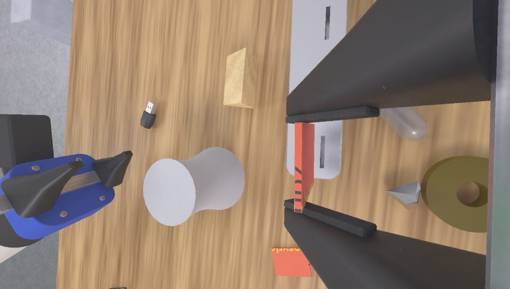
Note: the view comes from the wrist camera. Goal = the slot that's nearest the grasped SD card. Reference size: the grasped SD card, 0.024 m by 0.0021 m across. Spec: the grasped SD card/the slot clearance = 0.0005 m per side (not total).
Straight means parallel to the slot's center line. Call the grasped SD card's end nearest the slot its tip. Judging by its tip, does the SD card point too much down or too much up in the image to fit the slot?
up
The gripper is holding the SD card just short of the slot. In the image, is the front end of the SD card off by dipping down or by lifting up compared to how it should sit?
up
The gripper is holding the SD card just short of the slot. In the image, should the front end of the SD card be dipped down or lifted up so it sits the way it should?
down
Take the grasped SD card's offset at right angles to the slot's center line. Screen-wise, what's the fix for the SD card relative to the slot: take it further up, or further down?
Take it further down on the screen.
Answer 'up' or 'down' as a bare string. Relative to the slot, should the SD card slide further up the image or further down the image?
down
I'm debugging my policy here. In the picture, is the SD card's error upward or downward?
Upward
